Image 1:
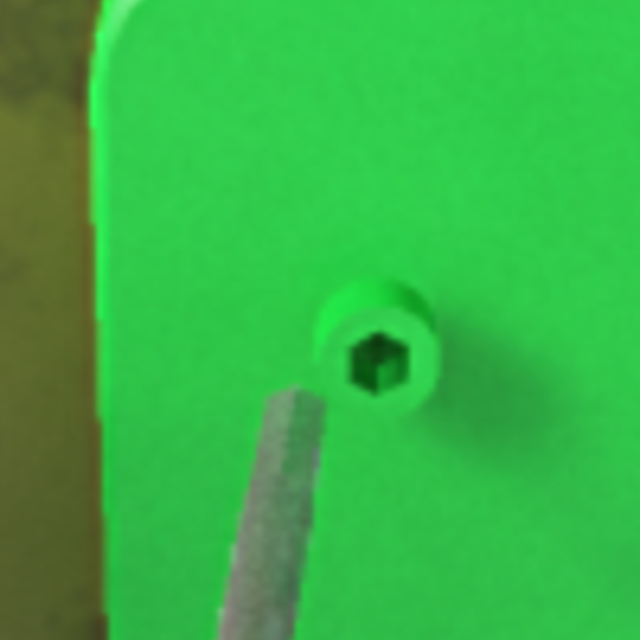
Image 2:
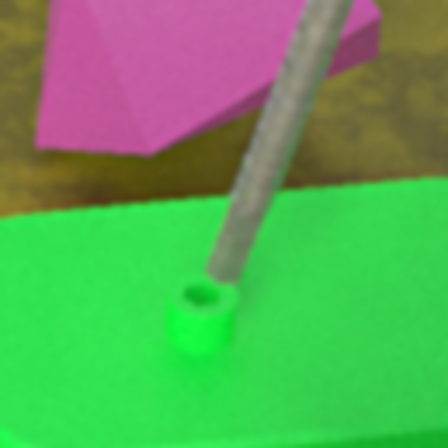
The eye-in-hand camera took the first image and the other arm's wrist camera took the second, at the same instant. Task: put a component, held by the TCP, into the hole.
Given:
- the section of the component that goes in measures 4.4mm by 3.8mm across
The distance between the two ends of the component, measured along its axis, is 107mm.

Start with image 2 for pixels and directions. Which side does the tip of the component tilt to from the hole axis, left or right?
Left
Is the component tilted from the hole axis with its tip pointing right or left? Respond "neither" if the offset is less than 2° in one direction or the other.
Left
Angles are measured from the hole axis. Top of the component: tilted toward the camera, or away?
Toward
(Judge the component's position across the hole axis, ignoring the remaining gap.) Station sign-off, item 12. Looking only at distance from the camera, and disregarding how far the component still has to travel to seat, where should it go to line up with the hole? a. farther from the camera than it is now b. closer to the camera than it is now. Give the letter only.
a
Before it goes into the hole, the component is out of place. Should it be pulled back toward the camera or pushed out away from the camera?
Pushed out
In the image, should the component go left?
Yes
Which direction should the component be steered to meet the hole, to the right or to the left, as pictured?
It should be steered to the left.
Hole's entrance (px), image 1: (378, 363)
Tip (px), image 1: (296, 411)
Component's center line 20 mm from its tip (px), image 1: (261, 603)
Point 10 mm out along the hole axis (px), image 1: (383, 423)
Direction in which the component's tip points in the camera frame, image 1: [0.16, -0.68, 0.71]
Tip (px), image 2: (222, 274)
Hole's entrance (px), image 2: (202, 294)
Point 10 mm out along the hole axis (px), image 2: (208, 222)
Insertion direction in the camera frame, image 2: [-0.02, 0.86, 0.51]
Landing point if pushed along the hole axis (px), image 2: (218, 324)
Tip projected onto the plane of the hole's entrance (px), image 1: (296, 370)
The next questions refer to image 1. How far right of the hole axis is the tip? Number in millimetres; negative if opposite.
-5.4
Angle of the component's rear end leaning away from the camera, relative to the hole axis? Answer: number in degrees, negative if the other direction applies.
11
